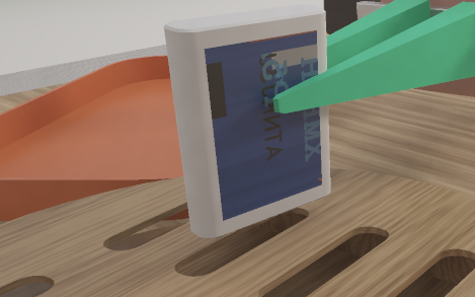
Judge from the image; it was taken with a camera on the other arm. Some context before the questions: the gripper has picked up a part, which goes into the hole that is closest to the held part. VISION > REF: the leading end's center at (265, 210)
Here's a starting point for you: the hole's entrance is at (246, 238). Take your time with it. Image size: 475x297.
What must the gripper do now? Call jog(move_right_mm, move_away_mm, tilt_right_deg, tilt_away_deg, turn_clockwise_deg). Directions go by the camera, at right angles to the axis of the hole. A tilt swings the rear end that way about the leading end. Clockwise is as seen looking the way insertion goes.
jog(-6.6, -1.6, -4, 4, -11)
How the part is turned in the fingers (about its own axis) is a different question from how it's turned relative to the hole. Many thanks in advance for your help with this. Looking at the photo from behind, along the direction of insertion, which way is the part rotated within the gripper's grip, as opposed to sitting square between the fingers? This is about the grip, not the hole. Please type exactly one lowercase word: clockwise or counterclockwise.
clockwise
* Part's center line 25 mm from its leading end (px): (259, 132)
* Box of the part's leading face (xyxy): [195, 186, 327, 238]
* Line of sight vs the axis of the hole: 64°
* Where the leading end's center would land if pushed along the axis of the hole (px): (268, 232)
